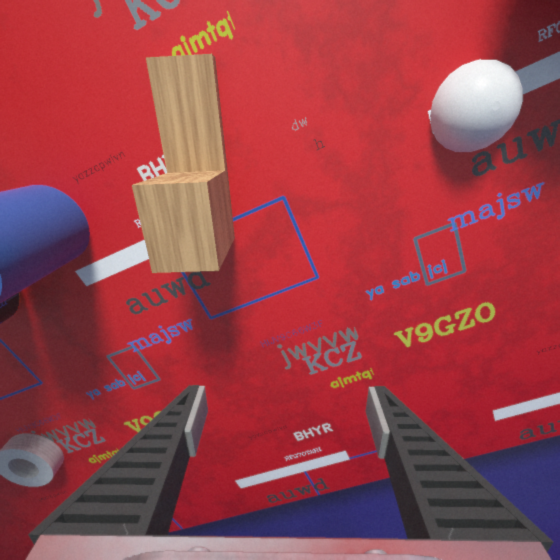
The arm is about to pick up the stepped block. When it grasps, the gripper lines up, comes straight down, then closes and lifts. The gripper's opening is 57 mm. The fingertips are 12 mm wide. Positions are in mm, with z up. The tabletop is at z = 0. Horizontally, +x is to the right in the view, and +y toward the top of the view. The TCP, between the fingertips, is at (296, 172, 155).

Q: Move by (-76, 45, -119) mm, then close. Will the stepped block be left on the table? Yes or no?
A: Yes

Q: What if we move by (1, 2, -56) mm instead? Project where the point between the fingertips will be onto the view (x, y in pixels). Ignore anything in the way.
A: (288, 313)

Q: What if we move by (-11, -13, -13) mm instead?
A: (258, 397)
